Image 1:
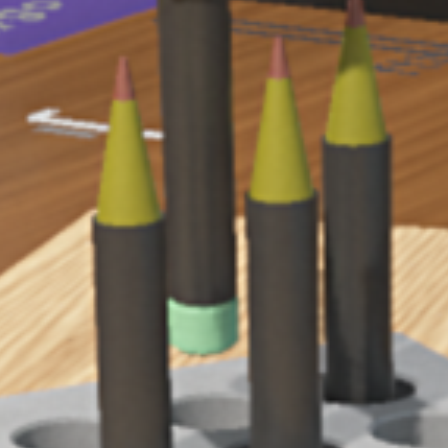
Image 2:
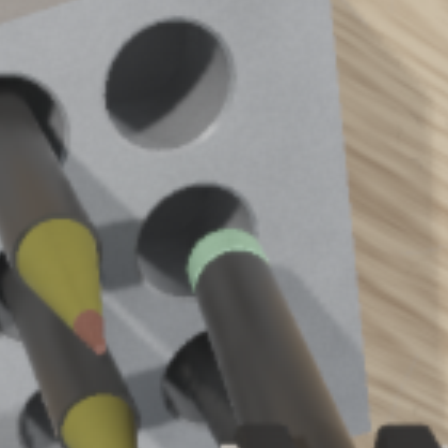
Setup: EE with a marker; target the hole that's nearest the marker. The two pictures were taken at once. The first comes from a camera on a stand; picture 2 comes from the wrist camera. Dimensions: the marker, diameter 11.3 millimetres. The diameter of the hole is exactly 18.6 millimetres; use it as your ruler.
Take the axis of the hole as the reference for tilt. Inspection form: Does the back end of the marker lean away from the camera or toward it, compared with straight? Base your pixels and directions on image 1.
The back end leans 9° toward the camera.
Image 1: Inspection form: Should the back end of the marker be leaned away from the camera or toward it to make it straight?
The back end should be leaned 9° away from the camera.
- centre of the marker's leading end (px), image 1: (204, 343)
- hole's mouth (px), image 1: (217, 410)
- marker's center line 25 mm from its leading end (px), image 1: (199, 196)
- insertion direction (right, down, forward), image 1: [0.05, 0.91, 0.41]
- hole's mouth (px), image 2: (195, 244)
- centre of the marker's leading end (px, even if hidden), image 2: (224, 262)
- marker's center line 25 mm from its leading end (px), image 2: (254, 336)
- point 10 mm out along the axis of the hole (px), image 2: (214, 271)
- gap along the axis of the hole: 11 mm
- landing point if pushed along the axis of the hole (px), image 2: (204, 234)
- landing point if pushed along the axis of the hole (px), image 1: (206, 409)
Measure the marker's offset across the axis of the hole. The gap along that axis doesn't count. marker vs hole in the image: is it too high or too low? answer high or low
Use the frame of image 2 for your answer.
high
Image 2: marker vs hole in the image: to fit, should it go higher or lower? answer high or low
low
